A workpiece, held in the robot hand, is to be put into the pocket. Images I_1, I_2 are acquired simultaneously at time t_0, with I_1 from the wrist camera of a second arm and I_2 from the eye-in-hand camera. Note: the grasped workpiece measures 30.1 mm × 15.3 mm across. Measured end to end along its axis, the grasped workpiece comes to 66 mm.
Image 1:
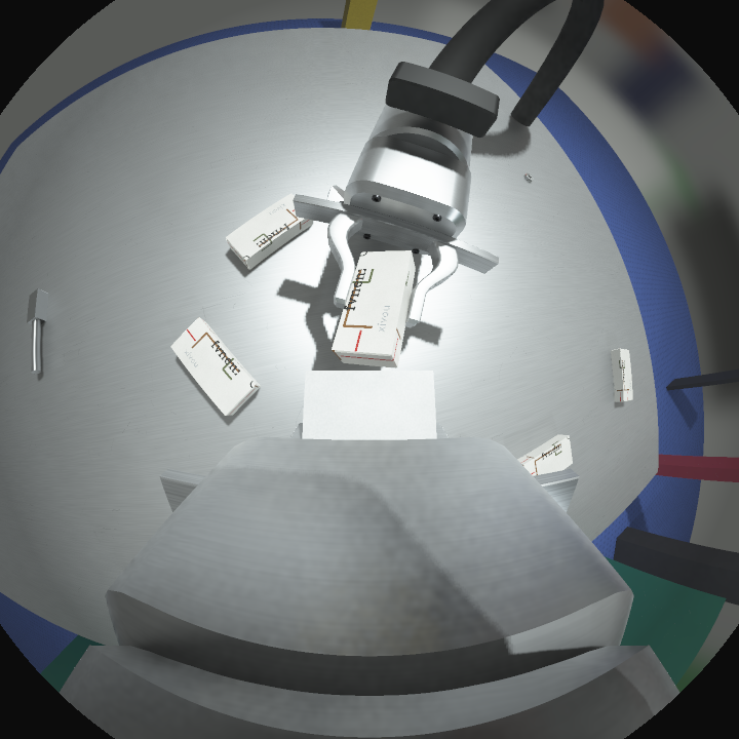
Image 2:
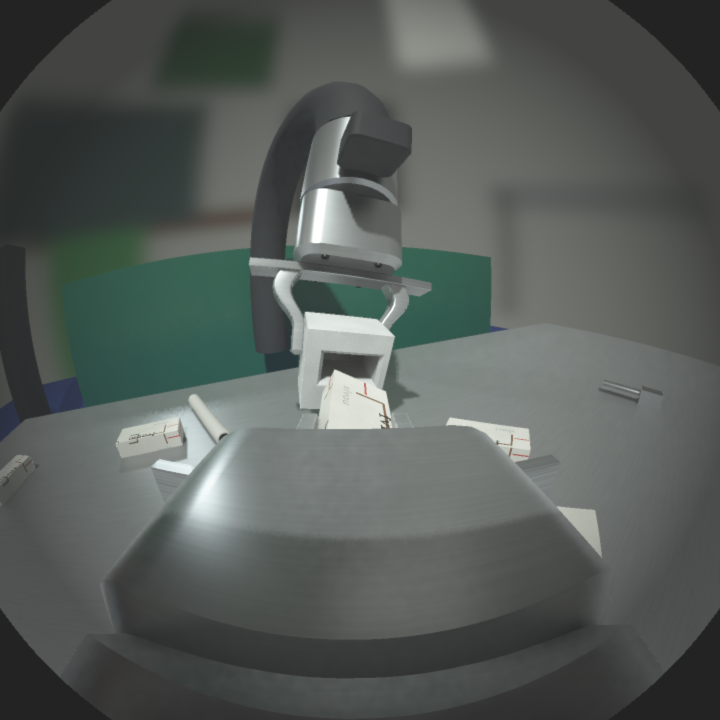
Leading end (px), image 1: [364, 359]
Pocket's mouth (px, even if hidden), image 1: [364, 384]
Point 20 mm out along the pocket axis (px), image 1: [364, 343]
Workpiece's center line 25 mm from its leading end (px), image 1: [375, 316]
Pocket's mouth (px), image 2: [350, 370]
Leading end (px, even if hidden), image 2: [354, 391]
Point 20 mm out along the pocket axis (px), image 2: [359, 387]
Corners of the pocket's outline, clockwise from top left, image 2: [324, 353], [380, 357], [374, 384], [320, 382]
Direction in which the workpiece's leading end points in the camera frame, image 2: [-0.02, -0.43, 0.90]
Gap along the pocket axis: 0.014 m
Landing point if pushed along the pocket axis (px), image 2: [349, 378]
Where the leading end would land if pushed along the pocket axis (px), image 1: [364, 387]

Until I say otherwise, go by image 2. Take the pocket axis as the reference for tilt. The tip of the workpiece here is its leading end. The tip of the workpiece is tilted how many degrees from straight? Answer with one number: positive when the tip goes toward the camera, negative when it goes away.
-4°

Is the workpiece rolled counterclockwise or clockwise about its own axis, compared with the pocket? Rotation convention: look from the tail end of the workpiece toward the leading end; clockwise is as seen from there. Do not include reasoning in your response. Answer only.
Clockwise

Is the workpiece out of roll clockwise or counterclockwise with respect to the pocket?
Clockwise

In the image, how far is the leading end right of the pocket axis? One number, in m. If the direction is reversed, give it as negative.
-0.003

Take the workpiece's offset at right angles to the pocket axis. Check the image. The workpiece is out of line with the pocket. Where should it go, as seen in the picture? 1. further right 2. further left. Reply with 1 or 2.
1

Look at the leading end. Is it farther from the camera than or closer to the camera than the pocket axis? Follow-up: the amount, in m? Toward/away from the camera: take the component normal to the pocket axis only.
0.005 m farther

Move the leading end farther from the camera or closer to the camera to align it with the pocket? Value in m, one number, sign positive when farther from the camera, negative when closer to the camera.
-0.005

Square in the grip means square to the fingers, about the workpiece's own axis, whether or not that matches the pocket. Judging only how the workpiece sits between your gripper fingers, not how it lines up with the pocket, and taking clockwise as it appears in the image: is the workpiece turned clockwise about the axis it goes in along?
Yes

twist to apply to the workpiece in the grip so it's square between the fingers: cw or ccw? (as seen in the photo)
ccw

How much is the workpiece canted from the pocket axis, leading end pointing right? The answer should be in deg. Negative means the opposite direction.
12

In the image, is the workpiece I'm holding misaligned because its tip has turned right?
Yes

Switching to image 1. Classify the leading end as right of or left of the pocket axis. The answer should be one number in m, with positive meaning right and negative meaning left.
0.000

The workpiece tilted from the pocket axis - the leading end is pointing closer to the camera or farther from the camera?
Closer

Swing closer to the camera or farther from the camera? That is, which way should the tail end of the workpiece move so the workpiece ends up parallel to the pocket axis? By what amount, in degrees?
2 deg closer
